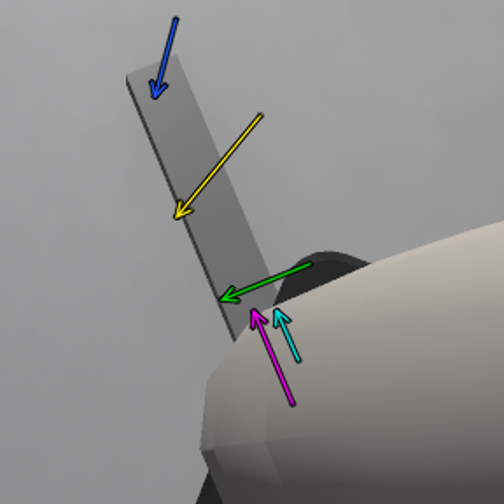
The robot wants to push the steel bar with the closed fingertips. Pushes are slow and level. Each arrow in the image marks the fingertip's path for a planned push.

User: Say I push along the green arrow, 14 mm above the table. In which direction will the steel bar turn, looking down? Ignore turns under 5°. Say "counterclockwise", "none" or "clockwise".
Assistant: clockwise
